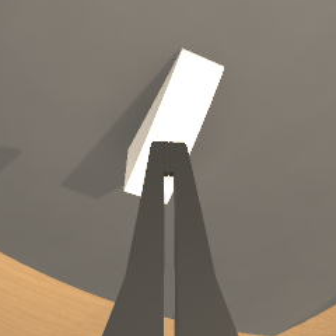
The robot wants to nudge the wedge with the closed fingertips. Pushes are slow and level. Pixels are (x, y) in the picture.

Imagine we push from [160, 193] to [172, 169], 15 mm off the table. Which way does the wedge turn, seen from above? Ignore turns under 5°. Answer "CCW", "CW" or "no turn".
no turn
